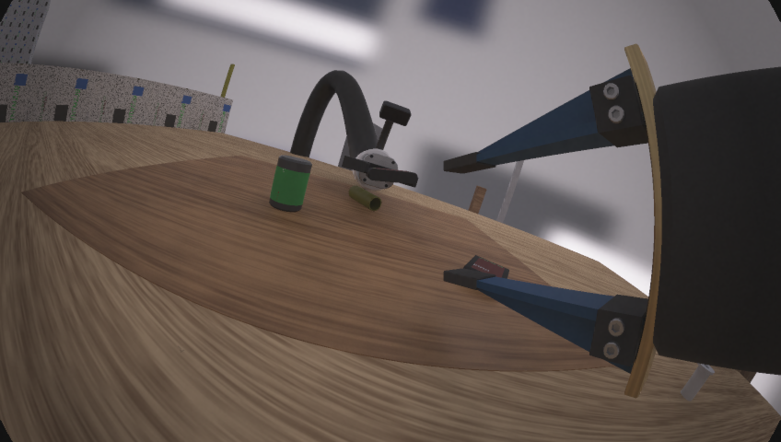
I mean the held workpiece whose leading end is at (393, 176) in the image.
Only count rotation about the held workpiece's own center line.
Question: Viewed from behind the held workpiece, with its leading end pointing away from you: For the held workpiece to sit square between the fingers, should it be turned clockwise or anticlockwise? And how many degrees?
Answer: anticlockwise, 11 deg
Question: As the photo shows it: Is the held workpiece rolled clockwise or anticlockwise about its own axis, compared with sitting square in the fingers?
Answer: anticlockwise
